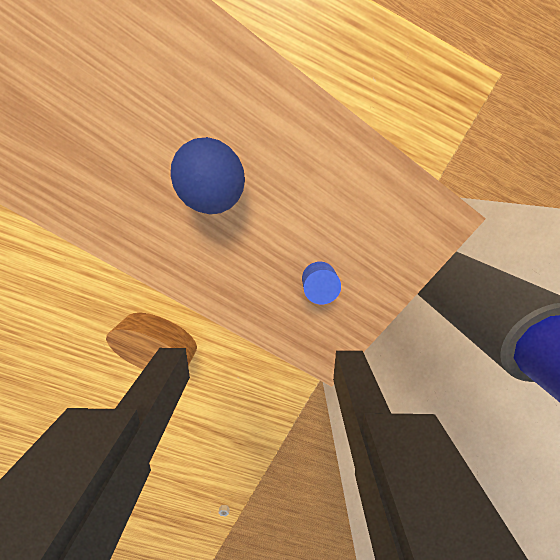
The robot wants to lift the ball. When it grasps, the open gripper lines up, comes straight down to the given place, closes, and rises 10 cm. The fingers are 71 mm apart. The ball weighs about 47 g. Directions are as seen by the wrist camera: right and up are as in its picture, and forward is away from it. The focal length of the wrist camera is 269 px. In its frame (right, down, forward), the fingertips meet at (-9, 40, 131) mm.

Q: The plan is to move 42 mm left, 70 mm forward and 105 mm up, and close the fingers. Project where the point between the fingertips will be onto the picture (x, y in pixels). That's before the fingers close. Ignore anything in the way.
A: (211, 193)

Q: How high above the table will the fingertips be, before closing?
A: 30 mm

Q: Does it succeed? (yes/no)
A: yes
